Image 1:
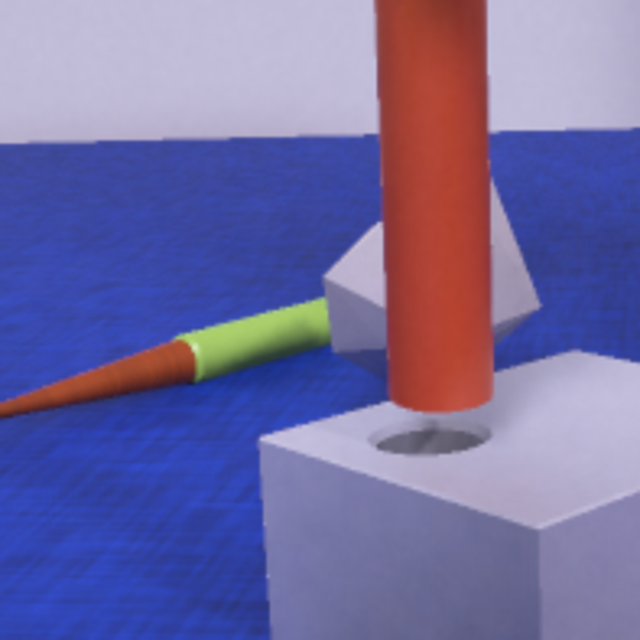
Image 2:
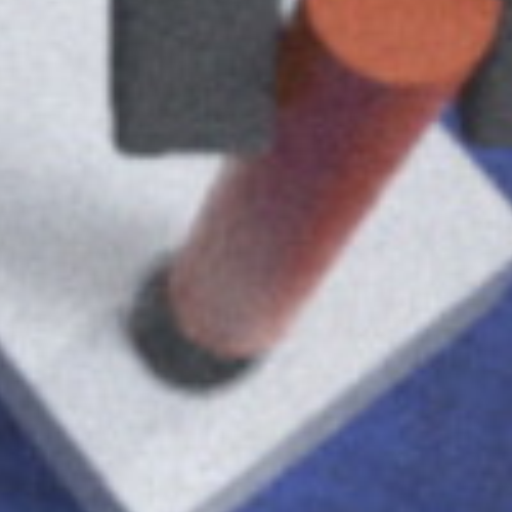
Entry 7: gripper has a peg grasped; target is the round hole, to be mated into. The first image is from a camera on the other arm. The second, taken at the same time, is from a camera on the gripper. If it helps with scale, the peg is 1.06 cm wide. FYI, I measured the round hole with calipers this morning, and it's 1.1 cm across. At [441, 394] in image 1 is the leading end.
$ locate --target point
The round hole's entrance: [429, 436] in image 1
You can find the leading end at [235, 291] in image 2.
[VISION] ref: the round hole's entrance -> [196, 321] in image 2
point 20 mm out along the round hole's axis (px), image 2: [211, 254]
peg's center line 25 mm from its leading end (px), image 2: [288, 196]
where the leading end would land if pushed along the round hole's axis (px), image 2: [230, 307]
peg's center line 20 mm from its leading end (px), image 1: [436, 198]
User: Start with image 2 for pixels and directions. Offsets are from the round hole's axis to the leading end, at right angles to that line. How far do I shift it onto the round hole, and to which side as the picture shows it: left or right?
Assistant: 2.9 mm to the left
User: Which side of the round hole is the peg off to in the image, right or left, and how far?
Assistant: Right, 2.9 mm
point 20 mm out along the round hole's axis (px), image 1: [421, 243]
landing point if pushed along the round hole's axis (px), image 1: [443, 443]
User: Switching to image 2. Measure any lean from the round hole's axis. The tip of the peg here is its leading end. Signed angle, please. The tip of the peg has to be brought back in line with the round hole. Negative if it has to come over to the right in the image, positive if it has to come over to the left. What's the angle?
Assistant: -4°
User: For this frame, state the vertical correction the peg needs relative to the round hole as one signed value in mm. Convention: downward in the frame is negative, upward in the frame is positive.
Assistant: -1.1 mm
